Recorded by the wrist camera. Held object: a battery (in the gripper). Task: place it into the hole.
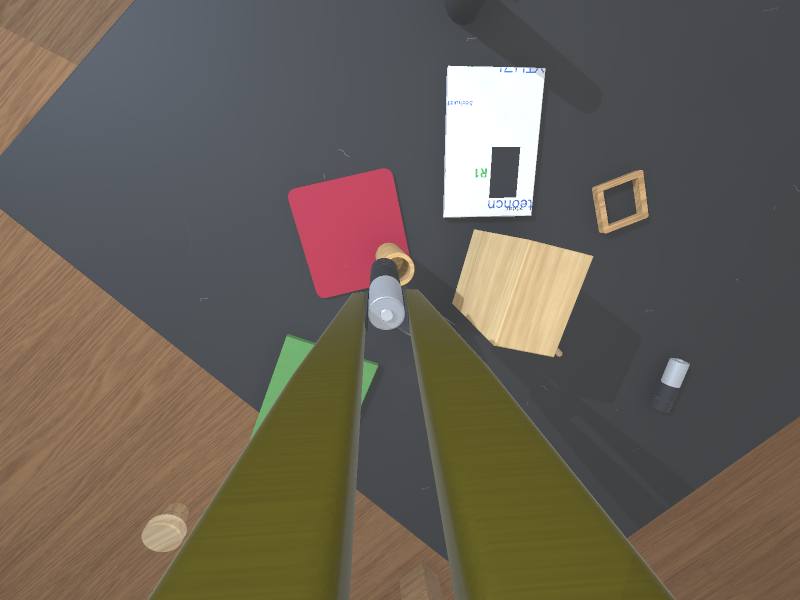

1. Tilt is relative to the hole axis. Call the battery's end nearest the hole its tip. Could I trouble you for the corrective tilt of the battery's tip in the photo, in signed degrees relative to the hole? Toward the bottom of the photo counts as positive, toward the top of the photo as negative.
+9°
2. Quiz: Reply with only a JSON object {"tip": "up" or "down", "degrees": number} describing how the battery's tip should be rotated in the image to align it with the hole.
{"tip": "down", "degrees": 9}
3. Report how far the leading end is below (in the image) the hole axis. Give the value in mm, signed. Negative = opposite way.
-4.2
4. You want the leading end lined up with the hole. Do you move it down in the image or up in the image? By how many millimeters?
4.2 mm down
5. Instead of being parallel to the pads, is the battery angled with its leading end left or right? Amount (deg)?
0 degrees
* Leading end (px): (384, 270)
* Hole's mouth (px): (397, 269)
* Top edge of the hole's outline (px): (397, 257)
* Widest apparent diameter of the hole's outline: 26 px
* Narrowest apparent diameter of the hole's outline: 25 px
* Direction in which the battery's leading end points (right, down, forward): [-0.04, -0.42, 0.91]
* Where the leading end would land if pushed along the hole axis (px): (381, 263)
